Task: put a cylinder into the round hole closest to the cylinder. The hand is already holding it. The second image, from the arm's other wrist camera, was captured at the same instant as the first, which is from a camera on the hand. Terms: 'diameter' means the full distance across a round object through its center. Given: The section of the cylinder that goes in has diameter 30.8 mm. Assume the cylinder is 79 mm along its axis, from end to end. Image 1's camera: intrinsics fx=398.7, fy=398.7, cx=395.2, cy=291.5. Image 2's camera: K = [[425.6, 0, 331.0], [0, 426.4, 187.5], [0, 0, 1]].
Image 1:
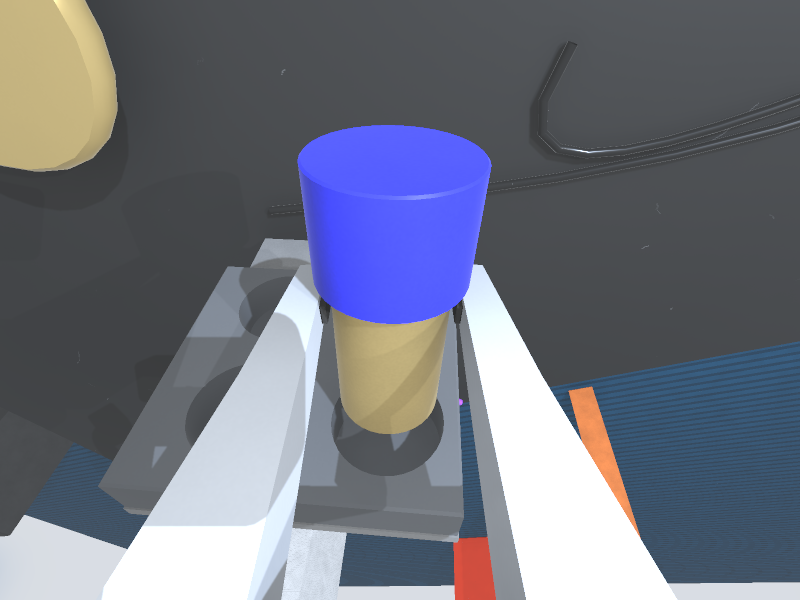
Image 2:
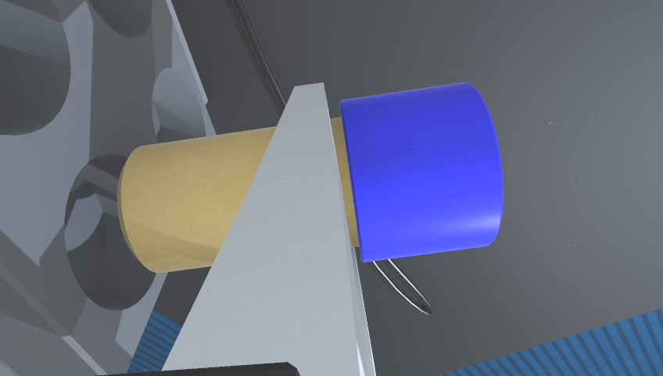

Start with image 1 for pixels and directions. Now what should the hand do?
Swing the cylinder's rear end 4 degrees towards the camera, pivoting on its tip. Move the cylinder 6 mm towards the camera. Then slide it straight in.
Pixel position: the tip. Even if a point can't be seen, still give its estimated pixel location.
(388, 394)
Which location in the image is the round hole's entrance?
(387, 418)
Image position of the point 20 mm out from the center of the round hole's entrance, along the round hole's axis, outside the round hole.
(386, 383)
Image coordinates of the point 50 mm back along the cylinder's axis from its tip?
(391, 269)
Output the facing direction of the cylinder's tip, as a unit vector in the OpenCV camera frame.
[-0.03, 0.77, 0.63]
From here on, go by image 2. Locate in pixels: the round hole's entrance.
(121, 230)
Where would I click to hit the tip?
(147, 209)
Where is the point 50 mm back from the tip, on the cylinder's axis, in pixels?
(352, 181)
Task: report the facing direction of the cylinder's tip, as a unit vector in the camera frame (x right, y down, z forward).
[-0.99, 0.14, 0.04]
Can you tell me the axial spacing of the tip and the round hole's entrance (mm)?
4 mm
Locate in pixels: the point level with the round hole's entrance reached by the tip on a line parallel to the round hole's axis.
(132, 211)
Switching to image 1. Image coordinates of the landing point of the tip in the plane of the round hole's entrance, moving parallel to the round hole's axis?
(388, 401)
